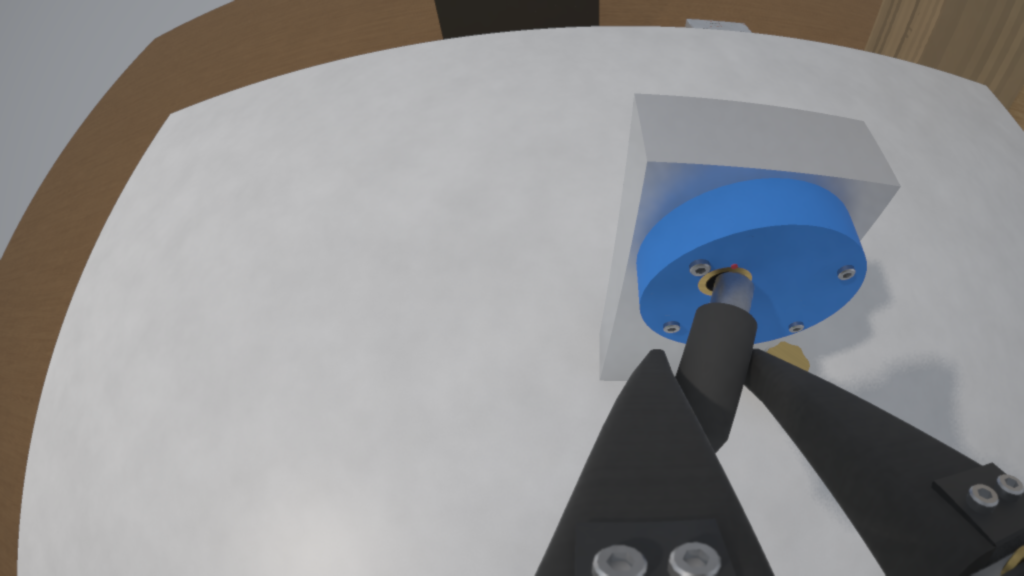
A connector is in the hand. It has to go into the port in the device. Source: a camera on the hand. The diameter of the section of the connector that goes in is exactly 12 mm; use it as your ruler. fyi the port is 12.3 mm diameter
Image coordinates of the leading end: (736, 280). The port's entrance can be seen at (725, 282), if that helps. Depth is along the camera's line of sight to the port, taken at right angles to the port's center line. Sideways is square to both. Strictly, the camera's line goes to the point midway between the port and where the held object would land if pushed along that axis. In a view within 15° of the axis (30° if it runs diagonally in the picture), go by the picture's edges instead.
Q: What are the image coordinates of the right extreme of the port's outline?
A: (744, 278)
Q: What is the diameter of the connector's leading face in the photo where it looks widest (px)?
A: 28 px
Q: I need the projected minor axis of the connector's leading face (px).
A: 16 px
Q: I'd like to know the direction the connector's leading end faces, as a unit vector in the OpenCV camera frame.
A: [0.43, -0.81, 0.39]
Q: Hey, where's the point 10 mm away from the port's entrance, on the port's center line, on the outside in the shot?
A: (730, 312)
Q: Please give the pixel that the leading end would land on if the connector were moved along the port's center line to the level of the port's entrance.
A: (735, 275)
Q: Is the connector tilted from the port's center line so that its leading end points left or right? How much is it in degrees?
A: Right, 20°
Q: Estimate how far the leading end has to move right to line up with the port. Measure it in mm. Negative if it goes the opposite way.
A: -3.4
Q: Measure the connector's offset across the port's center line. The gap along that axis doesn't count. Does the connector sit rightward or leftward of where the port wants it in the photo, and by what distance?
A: Rightward, 3.4 mm
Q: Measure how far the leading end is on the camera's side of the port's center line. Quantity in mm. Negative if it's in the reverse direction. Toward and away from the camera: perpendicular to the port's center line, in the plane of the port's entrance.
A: 2.9
